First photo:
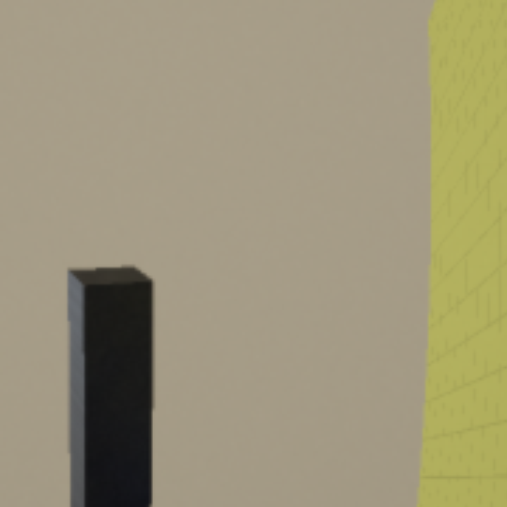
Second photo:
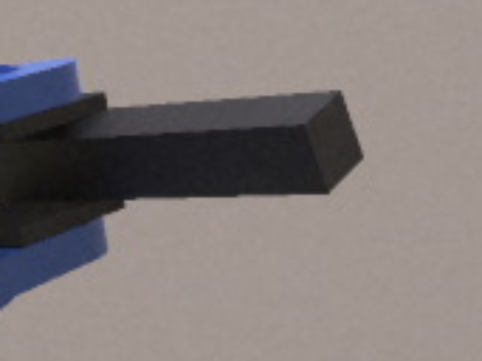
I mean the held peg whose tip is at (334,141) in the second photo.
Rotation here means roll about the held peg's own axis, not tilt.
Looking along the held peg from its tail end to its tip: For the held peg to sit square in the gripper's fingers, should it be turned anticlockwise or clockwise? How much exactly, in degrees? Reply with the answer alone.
anticlockwise, 15 degrees
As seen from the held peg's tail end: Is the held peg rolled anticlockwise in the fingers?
no
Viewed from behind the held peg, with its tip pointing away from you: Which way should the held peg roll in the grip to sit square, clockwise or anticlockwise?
anticlockwise
